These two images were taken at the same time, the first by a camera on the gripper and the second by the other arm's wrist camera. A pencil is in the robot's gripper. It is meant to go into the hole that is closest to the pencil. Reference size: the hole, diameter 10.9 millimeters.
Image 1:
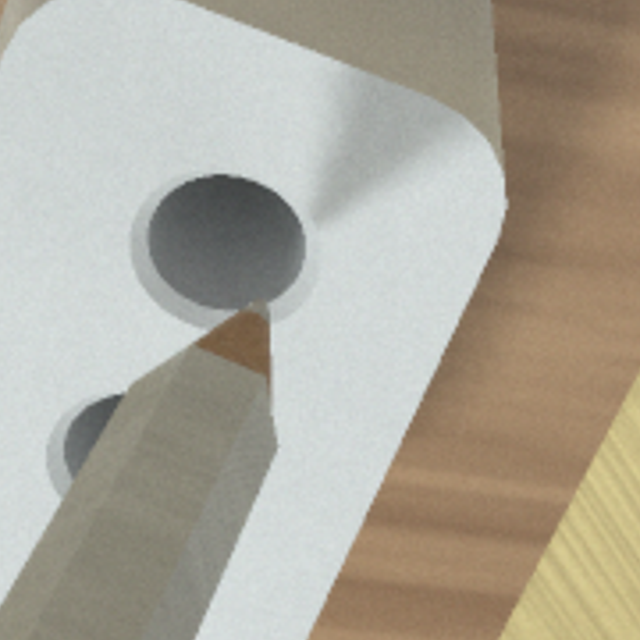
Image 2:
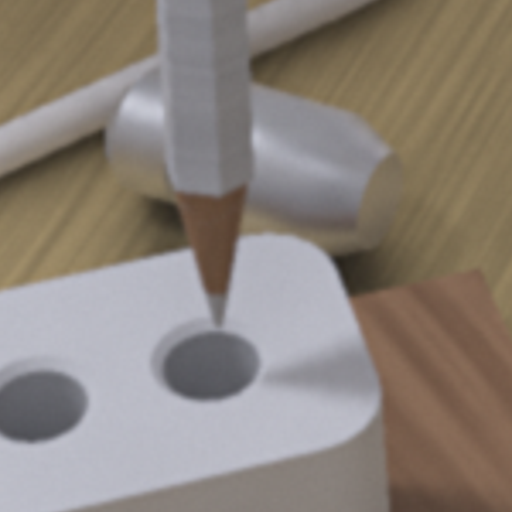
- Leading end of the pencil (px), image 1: [261, 304]
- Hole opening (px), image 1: [226, 252]
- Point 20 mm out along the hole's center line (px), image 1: [210, 405]
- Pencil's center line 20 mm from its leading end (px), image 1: [200, 424]
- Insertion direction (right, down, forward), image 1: [-0.15, -0.61, 0.78]
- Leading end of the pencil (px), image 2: [218, 325]
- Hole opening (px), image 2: [210, 358]
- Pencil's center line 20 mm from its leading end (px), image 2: [209, 163]
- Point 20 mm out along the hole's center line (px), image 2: [193, 223]
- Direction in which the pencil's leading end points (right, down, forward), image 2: [0.01, 0.88, 0.47]
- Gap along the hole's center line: 7.1 mm
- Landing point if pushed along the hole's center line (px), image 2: [224, 372]
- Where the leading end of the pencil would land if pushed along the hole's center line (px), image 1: [265, 253]
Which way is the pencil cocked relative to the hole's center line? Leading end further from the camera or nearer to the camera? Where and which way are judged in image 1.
Further
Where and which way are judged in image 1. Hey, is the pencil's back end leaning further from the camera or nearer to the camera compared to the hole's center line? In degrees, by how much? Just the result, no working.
8 degrees nearer
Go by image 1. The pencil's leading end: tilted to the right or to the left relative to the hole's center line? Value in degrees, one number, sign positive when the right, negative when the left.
+9
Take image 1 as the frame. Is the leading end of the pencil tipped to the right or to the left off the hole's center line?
Right
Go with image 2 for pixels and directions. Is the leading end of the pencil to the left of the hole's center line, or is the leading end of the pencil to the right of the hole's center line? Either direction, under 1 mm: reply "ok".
Right
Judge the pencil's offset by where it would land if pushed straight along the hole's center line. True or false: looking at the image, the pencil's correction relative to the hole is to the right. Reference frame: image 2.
False
